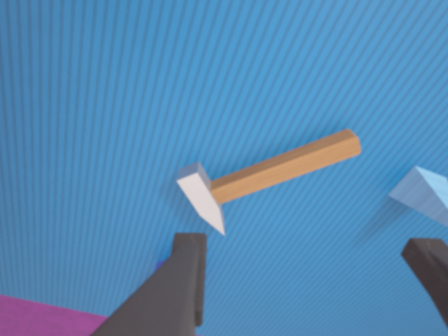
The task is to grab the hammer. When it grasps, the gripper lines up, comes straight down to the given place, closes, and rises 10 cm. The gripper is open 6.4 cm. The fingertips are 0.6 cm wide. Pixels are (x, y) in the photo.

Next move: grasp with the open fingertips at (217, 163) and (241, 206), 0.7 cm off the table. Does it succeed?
Yes
